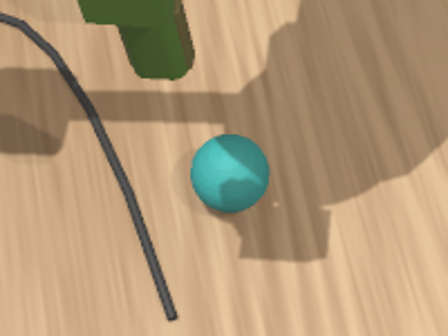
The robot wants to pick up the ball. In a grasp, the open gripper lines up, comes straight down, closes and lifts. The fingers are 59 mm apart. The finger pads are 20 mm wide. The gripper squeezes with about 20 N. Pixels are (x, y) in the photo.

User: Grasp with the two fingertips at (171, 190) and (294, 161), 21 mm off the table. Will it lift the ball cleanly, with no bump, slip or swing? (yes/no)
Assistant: yes
